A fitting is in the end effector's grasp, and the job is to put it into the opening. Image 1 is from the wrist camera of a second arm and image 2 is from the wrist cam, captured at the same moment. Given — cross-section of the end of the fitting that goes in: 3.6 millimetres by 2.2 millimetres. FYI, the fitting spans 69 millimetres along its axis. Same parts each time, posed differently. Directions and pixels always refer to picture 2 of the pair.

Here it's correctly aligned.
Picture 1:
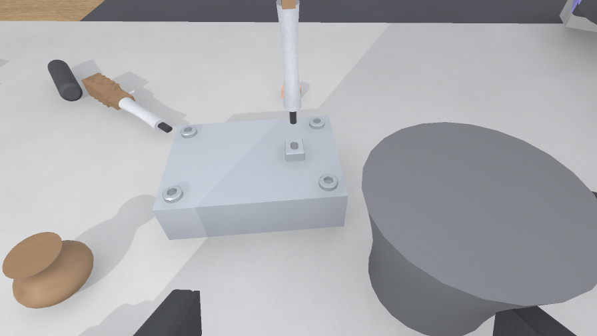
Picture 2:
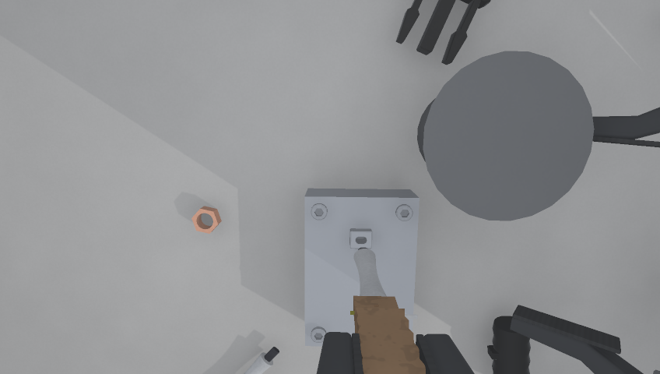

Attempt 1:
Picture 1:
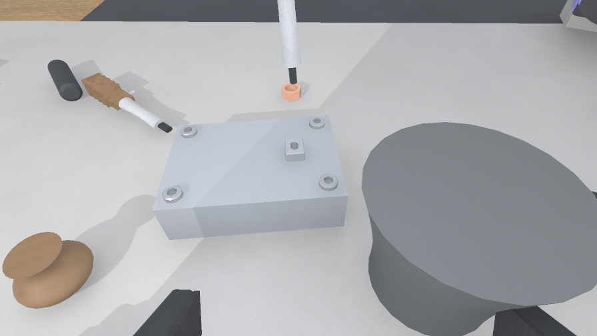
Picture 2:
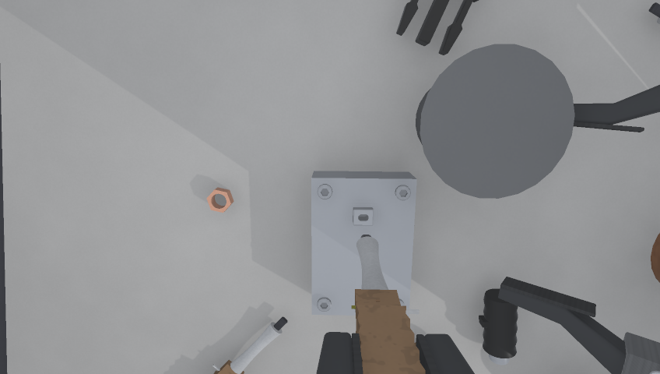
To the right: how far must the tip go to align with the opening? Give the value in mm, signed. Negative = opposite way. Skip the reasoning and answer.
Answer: 1
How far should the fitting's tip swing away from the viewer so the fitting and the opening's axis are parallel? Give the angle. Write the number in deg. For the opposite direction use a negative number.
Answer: 2
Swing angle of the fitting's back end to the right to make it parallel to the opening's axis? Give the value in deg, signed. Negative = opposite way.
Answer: 1
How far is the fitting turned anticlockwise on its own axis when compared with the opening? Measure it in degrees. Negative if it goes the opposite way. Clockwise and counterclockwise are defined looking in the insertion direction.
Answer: 0
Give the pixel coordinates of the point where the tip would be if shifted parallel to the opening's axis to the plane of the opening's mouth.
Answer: (361,216)
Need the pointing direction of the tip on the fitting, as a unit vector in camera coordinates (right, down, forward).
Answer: [0.03, -0.25, 0.97]
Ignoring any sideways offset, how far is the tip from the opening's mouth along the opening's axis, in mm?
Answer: 25 mm

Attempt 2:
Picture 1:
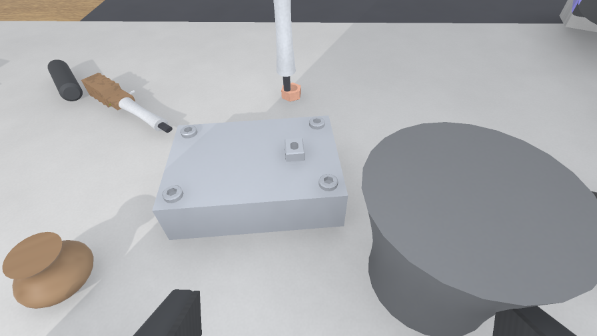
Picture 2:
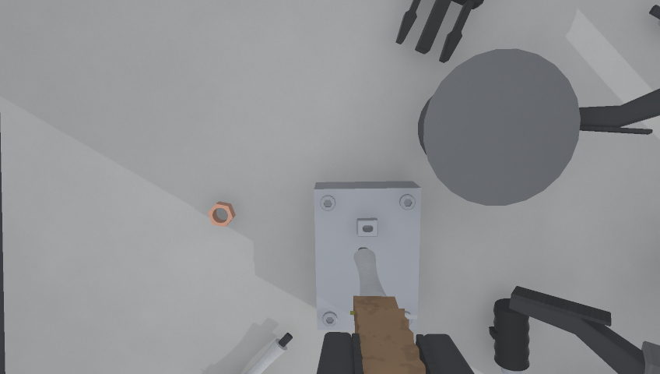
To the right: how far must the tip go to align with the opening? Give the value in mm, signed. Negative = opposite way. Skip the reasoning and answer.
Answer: 3
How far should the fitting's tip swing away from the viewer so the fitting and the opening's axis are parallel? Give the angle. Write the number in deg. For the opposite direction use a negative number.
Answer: 0
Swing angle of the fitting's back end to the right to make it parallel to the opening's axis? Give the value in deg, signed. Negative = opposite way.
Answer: 0
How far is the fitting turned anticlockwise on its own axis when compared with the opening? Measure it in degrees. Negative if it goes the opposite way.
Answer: -1
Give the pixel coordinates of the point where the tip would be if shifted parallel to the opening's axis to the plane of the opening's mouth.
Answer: (359,232)
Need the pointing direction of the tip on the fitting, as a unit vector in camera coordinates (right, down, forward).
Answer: [0.02, -0.18, 0.98]
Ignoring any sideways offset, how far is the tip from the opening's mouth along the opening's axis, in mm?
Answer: 21 mm
